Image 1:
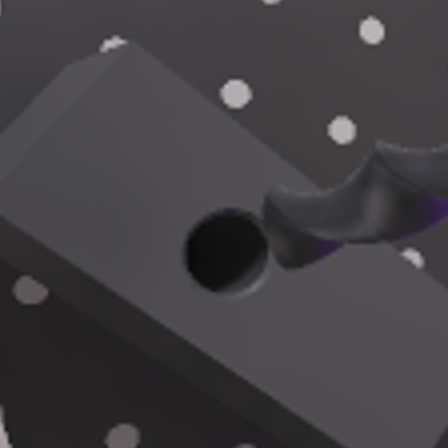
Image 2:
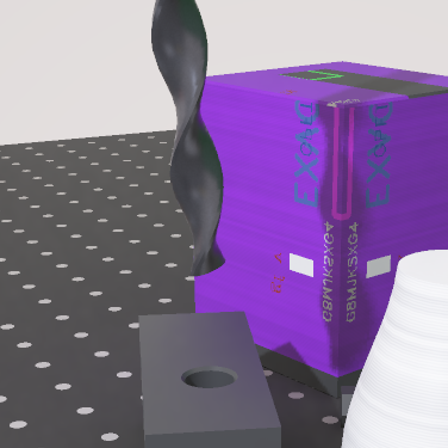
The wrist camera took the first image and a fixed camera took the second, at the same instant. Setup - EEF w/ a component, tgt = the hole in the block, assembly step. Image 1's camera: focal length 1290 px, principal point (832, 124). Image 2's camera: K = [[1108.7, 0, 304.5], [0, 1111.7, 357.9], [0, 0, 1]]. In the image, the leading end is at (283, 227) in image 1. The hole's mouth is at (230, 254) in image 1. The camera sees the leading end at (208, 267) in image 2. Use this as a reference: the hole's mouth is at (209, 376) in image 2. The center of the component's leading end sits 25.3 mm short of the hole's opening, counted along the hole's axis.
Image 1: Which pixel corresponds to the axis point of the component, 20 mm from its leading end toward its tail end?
(364, 199)
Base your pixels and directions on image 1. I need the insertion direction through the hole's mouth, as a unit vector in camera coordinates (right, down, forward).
[-0.71, 0.08, 0.70]
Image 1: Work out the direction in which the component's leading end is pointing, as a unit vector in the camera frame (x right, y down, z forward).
[-0.71, 0.20, 0.68]
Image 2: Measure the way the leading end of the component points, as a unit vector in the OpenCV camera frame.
[0.08, 0.89, 0.44]
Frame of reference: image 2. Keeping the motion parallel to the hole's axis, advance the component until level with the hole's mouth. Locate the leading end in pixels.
(210, 385)
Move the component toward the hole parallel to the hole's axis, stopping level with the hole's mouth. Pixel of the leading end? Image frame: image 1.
(202, 232)
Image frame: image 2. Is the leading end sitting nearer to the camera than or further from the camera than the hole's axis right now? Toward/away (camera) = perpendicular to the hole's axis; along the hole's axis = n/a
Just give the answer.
Nearer
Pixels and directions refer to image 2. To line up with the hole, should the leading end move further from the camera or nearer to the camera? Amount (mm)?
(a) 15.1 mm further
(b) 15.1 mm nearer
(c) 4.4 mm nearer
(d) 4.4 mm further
d
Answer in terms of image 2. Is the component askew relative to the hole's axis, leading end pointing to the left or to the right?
Right
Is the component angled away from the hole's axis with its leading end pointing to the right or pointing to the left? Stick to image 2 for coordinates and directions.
Right
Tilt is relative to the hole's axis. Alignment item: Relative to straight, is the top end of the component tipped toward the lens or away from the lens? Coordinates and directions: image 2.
The top end is tipped 4° toward the lens.
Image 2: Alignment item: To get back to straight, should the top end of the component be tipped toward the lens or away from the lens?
The top end should be tipped 4° away from the lens.
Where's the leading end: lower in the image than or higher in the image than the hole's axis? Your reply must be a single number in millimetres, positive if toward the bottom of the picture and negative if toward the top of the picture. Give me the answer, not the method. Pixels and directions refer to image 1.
-2.9
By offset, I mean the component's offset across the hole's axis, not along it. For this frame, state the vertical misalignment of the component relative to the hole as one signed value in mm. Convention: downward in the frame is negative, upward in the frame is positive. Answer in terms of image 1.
+2.9 mm
